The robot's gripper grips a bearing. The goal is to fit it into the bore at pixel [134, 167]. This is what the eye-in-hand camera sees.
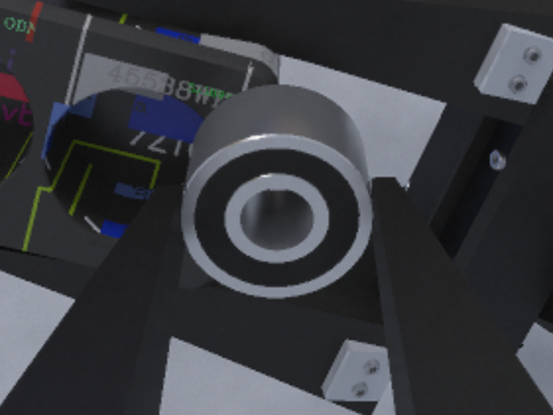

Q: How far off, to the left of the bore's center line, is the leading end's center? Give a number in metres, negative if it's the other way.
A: -0.031
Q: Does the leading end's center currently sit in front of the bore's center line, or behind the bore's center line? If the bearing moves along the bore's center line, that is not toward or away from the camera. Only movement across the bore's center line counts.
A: In front
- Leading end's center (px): (278, 162)
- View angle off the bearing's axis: 37 deg
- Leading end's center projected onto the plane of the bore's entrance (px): (278, 160)
